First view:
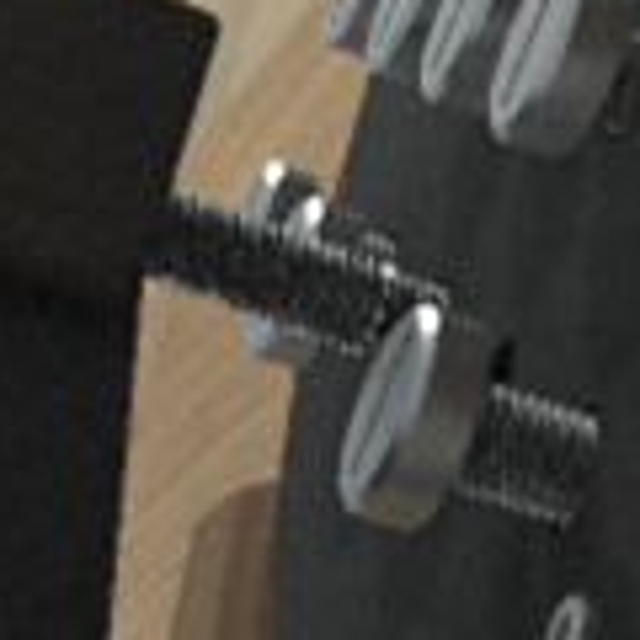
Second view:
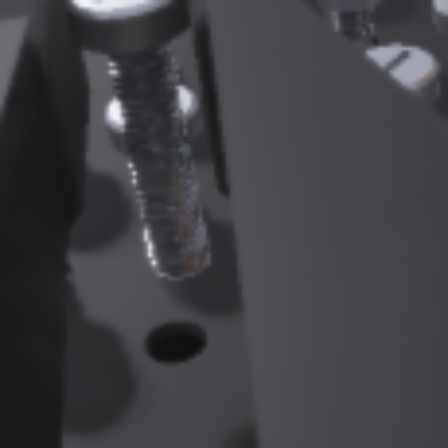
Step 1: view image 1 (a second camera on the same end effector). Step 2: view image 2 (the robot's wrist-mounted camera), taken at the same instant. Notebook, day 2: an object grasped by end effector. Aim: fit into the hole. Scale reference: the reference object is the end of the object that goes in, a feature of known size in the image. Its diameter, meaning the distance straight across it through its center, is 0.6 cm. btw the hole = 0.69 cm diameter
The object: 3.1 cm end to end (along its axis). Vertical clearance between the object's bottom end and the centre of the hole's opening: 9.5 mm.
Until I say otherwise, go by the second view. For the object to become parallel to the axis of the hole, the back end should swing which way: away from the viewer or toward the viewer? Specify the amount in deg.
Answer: 1 degree toward
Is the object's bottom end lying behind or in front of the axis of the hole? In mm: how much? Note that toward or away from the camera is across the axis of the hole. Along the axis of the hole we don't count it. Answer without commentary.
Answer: 0.9 mm behind
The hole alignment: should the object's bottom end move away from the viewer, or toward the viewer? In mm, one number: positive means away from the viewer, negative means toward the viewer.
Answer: -0.9
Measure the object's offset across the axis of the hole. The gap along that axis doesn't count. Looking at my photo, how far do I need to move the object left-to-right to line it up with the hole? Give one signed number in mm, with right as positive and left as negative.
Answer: -2.2 mm
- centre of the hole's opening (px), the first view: [492, 388]
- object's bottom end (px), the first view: [375, 310]
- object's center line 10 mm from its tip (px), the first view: [231, 258]
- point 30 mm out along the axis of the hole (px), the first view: [56, 238]
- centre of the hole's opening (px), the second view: [175, 341]
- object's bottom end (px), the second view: [181, 263]
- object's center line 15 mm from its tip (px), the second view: [156, 137]
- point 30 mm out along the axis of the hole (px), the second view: [126, 97]
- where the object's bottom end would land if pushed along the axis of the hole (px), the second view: [195, 332]
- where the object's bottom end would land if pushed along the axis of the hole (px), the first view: [508, 356]
